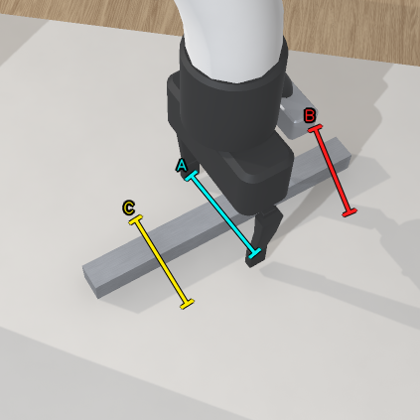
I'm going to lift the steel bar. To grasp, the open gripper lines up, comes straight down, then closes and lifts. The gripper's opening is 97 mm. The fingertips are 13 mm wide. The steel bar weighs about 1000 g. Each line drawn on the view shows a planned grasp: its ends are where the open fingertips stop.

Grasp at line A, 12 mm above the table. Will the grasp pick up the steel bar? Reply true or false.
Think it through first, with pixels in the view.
Open fingertips: (191, 175) and (254, 253)
Way in: clear.
The fingers overlap it by 9 mm from their tips.
Width at the pads: 24 mm
Once gripped, the pads press on it head-on.
Weight: about 1000 g
Center of mass: (222, 214), 0 mm horizontally from the middle of where it's gripped
The pads can hold that.
Answer: true
